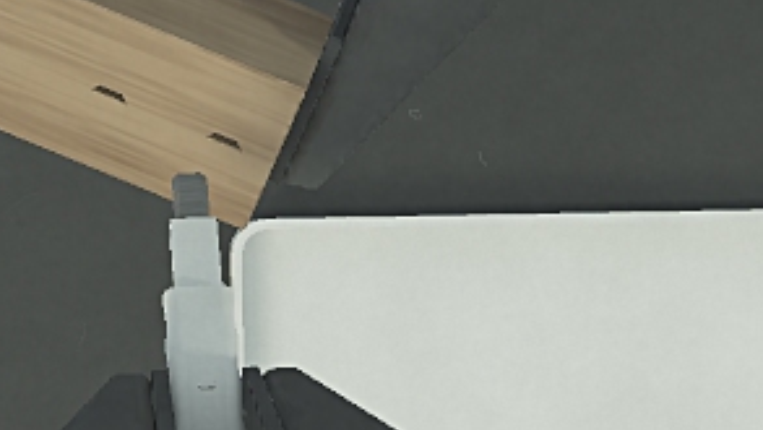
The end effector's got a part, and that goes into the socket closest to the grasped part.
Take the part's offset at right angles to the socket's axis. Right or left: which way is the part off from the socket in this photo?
It's off to the left.

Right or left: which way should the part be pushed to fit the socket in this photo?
It should be pushed to the right.

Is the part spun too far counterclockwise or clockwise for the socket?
Counterclockwise

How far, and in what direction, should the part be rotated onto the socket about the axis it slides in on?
12 degrees clockwise

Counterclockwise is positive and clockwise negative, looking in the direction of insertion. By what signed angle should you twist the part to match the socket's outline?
-12°

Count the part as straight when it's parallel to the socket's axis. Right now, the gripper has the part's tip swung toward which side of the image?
Left
